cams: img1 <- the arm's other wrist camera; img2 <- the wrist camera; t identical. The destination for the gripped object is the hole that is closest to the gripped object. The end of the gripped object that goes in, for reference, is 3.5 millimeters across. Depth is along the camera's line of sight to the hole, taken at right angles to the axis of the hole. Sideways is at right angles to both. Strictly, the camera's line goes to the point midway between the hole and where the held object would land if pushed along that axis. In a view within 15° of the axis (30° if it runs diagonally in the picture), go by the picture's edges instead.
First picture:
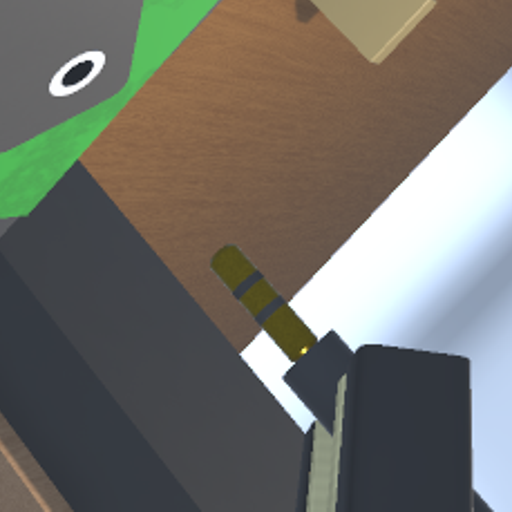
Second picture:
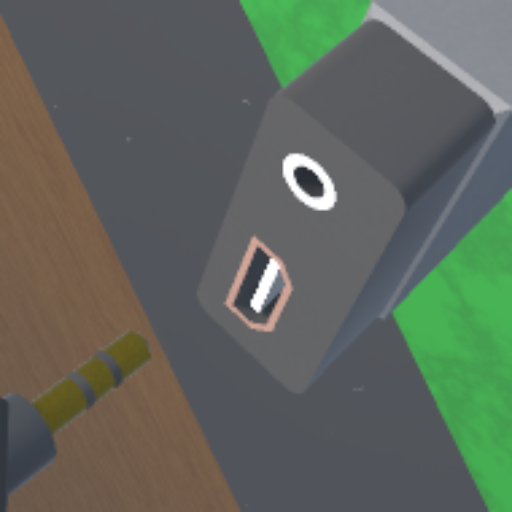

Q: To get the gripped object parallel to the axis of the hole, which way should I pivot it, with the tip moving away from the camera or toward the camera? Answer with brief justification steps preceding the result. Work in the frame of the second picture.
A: If it were straight, the gripped object would be seen about 65° from end-on
It's seen about 61° from end-on
Its tail end leans 65 - 61 = 4° toward the camera, so its tip points away from the camera
Final answer: toward
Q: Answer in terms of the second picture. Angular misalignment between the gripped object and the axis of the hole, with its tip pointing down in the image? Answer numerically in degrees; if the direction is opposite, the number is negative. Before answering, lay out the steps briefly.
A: Tip at (141, 343)
10 mm back along its center line: (63, 402)
If it were straight, that would be at (65, 411)
The difference has a component of 8.2 px up in the image
At about 11.4 px/mm, that's 8.2 / 11.4 = 0.7 mm
Its tail end leans asin(0.7 / 10) = 4° that way, so its tip points down in the image
Final answer: 4
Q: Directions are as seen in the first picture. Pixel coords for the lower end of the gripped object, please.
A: (219, 252)
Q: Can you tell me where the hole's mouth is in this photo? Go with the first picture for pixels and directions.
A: (77, 73)
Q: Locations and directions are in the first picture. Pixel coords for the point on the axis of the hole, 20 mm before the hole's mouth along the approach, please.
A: (186, 201)
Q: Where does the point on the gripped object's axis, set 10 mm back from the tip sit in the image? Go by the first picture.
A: (282, 324)
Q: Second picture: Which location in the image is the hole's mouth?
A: (309, 182)
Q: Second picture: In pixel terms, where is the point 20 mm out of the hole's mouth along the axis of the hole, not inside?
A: (183, 293)
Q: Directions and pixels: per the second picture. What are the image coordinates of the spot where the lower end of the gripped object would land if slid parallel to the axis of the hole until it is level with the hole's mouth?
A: (315, 188)
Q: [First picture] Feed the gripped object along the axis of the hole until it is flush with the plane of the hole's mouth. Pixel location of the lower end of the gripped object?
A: (70, 76)
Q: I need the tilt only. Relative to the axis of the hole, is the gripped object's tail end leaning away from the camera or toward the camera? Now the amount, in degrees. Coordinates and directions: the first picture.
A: away, 6 degrees
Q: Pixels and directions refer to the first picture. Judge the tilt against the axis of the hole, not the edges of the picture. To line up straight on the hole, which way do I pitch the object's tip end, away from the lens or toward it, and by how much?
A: Away from the lens, 6°
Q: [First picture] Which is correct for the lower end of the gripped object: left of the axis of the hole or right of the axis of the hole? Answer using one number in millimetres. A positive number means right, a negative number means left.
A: -0.8
